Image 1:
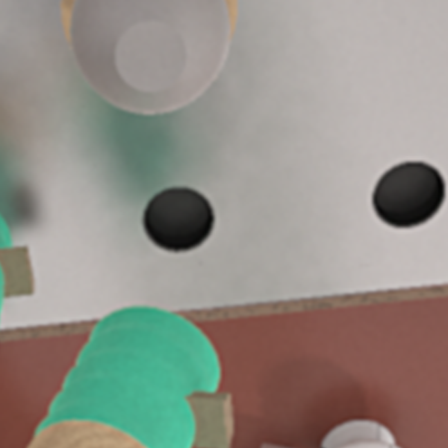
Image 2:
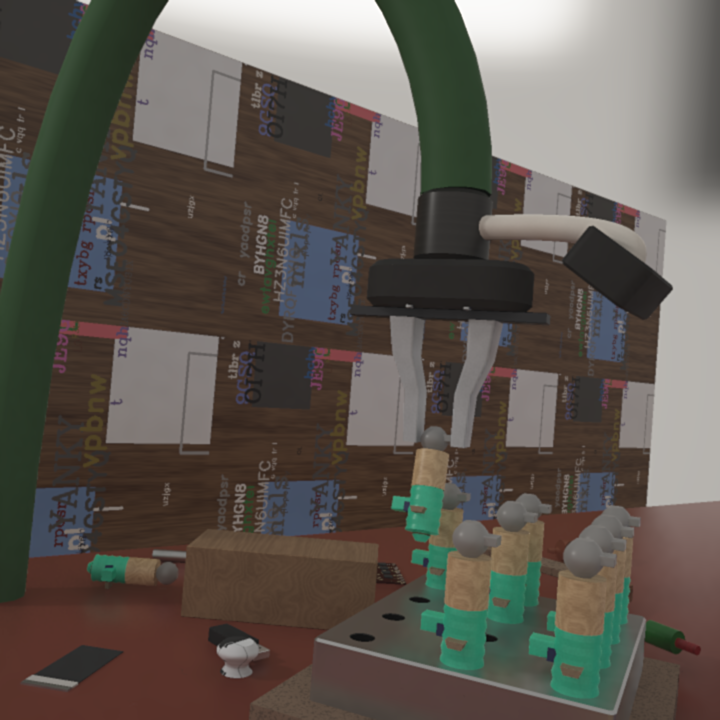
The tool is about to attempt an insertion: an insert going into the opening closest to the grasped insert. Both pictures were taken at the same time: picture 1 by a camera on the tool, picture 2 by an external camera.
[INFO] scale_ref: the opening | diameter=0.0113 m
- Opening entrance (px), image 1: (178, 220)
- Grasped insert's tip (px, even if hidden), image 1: (163, 341)
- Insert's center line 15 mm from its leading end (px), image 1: (132, 404)
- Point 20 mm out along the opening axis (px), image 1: (182, 279)
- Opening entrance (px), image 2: (419, 599)
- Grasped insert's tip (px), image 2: (420, 541)
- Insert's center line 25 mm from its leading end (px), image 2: (426, 497)
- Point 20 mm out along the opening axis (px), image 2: (422, 564)
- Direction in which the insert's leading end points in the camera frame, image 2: [-0.17, 0.93, -0.31]
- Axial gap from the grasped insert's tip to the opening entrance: 31.6 mm
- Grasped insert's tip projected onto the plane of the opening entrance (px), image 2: (416, 597)
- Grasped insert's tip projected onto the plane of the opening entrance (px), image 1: (159, 240)

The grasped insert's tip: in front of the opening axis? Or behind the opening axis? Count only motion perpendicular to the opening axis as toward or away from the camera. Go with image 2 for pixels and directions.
Behind

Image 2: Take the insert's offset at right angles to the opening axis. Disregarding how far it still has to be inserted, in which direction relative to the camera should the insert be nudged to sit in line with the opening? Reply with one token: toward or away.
toward

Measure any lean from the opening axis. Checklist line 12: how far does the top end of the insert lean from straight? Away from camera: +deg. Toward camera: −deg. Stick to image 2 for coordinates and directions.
17°

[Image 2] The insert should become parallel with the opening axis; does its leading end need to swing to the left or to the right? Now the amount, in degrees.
3° right

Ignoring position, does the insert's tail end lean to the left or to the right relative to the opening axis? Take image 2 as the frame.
Right
